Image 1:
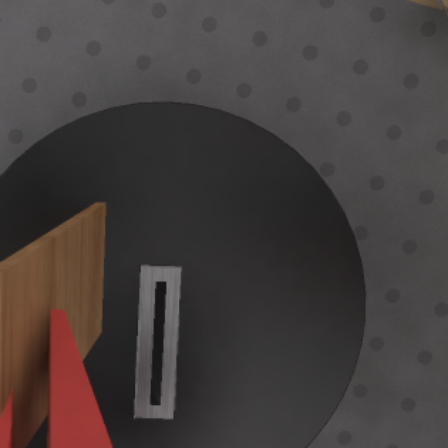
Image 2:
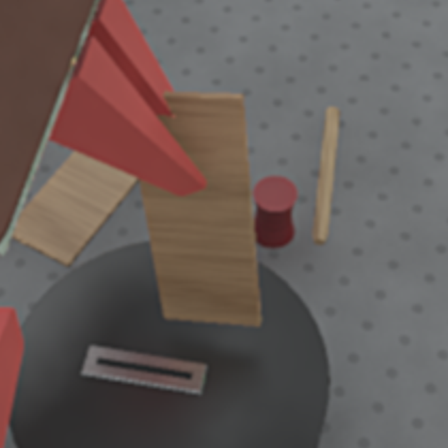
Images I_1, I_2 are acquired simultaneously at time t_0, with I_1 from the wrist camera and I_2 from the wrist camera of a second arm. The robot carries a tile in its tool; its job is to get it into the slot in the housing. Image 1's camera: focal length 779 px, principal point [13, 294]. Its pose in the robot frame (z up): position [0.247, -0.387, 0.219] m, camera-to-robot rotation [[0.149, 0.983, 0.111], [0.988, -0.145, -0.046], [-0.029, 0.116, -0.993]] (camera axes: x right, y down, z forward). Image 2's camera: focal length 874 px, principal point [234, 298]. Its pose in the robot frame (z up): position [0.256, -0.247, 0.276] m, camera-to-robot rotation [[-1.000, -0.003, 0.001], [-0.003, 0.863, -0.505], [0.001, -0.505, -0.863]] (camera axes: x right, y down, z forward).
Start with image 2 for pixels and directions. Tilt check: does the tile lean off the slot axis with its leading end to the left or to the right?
Right
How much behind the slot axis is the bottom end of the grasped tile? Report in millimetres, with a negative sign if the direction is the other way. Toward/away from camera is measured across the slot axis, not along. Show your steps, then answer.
Image 2: leading end at [212, 320], slot at [144, 368]
Image 1: leading end at [99, 268], slot at [158, 343]
Let g be the gap along the axis, d the offset away from image 2's camera, and s the offset to the right in image 2
s ≈ 22.3 mm
In image 2 it looks 10.1 mm out along the axis: 0.44 g + 0.89 d - 0.08 s = 10.1
In image 1 it looks 1.1 mm across the axis (right is positive): -0.91 d + 0.42 s = 1.1
Solving: g = 8.6 mm, d = 9.1 mm
Answer: 9.1
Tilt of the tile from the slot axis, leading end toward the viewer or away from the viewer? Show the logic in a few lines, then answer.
Leading end at [212, 320]
50 mm back along its center line: [195, 187]
If it were straight, that would be at [208, 224]
The difference has a component of 43.5 px away from the viewer
At about 3.14 px/mm, that's 43.5 / 3.14 = 13.9 mm
Its rear end leans asin(13.9 / 50) = 16° that way, so its leading end points toward the viewer
Answer: Toward
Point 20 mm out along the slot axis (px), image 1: [172, 360]
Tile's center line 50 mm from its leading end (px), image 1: [44, 326]
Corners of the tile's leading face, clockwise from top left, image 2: [166, 313], [261, 321], [259, 326], [164, 318]
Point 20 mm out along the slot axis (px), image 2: [138, 337]
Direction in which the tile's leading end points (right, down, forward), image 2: [0.07, 0.72, 0.69]
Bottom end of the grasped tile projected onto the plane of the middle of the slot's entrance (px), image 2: [213, 333]
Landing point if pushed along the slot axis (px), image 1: [96, 265]
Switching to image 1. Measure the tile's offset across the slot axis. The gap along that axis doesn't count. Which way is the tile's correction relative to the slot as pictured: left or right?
Right
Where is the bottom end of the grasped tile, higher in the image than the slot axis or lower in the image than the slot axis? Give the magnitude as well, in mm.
Higher, 18.8 mm
